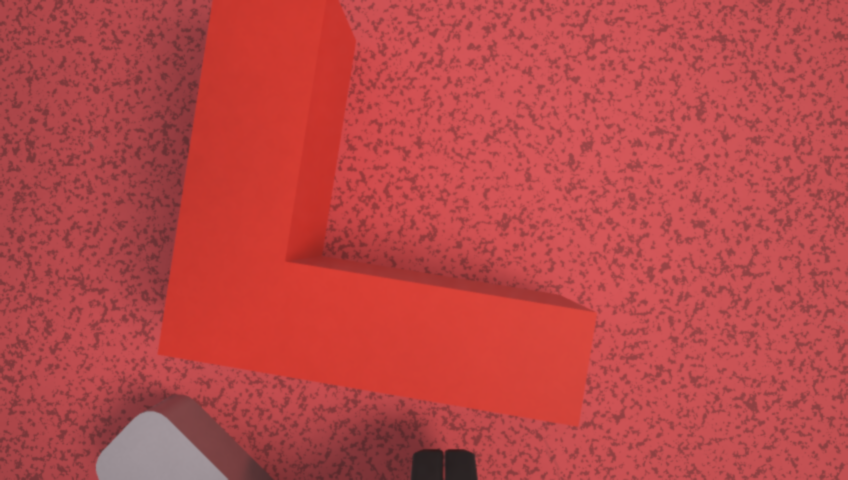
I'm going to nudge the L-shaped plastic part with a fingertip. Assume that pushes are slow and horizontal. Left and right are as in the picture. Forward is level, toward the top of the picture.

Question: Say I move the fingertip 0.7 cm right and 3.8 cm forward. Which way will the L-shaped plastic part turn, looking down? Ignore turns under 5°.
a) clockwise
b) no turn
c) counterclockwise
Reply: c

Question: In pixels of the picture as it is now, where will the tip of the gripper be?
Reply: [474, 293]

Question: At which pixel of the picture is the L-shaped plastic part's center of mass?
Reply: [340, 243]
